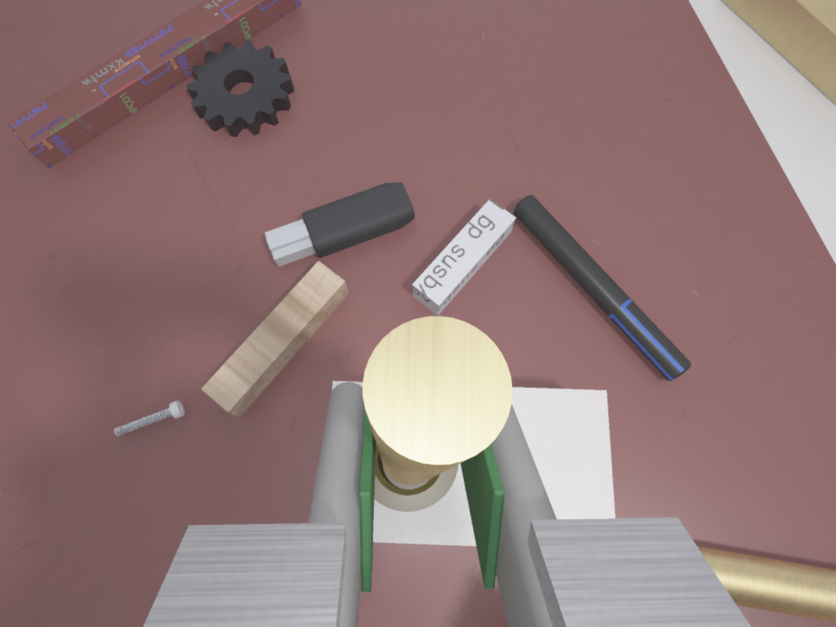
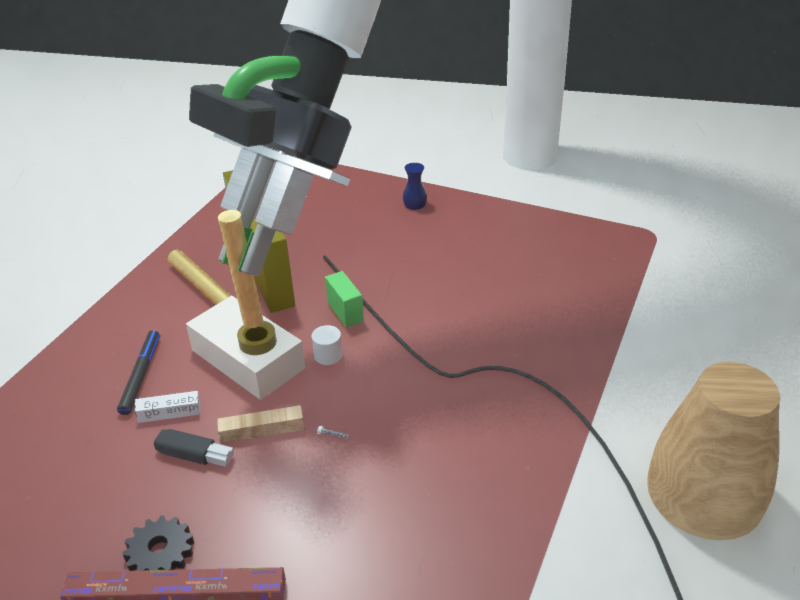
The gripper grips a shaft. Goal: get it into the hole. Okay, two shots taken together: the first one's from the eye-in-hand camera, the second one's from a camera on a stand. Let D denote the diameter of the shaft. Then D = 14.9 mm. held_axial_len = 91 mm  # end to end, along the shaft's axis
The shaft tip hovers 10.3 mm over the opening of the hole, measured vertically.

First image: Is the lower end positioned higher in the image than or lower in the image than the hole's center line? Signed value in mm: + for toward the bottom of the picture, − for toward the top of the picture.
0
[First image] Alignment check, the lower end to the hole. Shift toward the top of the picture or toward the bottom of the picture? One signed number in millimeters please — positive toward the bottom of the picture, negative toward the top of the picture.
0
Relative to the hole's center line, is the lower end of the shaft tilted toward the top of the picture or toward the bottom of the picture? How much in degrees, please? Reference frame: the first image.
Down, 1°
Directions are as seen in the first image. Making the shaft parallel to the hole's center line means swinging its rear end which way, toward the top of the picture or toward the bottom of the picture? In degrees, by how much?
Down, 1°
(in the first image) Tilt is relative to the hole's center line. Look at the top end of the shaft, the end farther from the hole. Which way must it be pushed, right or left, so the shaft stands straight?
Left
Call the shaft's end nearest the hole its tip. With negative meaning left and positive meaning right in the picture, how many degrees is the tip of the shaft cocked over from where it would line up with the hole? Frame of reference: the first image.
-2°
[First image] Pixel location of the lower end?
(410, 455)
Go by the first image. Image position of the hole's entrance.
(407, 457)
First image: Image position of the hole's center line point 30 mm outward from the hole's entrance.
(405, 449)
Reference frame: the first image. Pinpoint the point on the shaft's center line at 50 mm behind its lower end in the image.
(419, 433)
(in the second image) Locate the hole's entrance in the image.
(256, 332)
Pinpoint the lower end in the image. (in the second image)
(253, 321)
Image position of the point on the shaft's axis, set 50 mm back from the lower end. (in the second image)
(240, 266)
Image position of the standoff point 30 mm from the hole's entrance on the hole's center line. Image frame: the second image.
(250, 301)
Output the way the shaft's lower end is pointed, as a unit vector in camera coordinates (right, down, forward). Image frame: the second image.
[0.07, 0.78, 0.62]
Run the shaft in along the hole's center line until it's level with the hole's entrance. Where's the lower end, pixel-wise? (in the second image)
(255, 332)
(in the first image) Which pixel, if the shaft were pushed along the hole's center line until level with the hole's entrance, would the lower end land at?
(411, 457)
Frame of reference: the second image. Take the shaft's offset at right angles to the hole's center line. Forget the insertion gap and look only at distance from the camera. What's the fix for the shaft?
Move it toward the camera.
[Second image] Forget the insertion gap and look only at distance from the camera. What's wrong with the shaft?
Too far from the camera.
